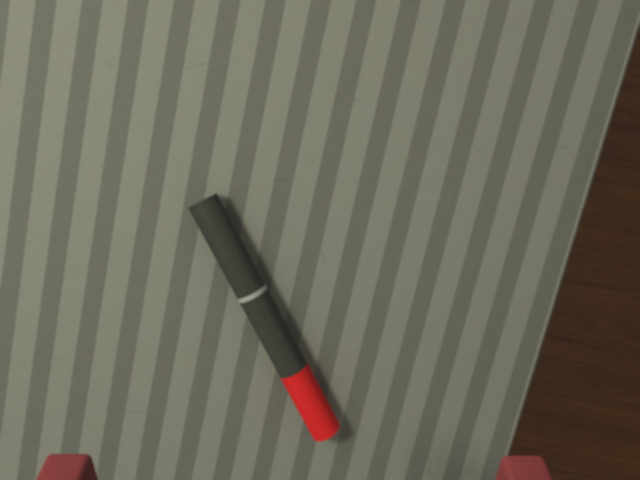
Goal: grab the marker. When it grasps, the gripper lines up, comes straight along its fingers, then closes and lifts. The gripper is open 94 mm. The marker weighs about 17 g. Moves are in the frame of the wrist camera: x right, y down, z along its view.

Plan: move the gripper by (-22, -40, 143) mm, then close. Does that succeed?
No.
